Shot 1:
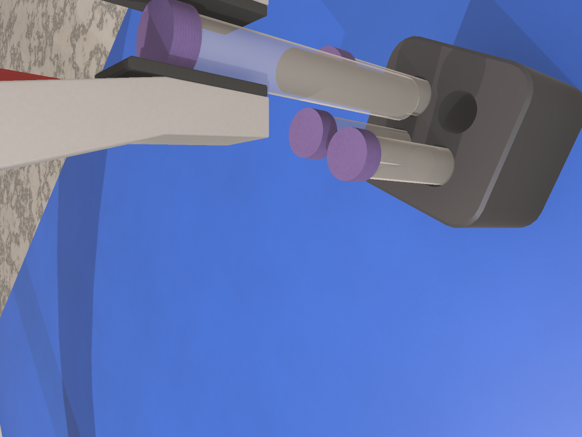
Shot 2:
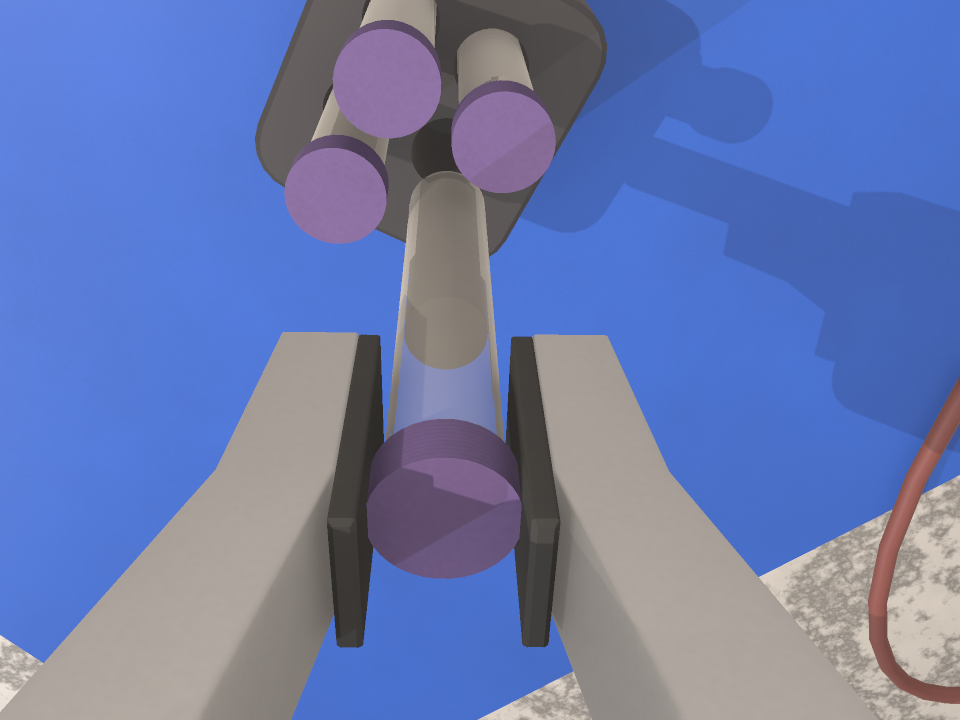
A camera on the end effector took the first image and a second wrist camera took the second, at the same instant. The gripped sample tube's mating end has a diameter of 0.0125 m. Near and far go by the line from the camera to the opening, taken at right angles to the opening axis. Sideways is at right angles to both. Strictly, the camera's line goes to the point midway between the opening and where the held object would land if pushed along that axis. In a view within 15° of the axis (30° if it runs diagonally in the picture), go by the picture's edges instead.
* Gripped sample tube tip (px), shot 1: (402, 98)
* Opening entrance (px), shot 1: (456, 112)
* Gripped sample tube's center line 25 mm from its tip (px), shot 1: (343, 83)
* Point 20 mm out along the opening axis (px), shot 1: (420, 102)
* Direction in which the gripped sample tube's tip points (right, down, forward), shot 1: [0.74, 0.01, 0.67]
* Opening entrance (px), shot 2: (447, 153)
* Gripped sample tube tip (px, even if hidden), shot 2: (447, 204)
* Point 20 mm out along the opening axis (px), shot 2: (447, 191)
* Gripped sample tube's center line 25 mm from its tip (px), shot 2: (446, 270)
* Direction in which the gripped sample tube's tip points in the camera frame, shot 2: [-0.03, -0.52, 0.85]
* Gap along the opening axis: 27.6 mm
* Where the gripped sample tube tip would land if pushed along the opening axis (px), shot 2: (447, 150)
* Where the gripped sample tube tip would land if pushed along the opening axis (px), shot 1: (455, 112)
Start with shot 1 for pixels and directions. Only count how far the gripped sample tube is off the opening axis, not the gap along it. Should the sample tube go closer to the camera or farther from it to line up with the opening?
Closer
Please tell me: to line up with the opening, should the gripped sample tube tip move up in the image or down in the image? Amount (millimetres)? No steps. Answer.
Up, 0.2 mm
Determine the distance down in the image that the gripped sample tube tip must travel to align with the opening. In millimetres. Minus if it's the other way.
-0.2
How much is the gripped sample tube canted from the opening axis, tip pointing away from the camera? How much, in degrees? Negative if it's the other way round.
0
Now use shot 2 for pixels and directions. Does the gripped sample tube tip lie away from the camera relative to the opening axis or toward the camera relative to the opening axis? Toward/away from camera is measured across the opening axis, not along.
Toward
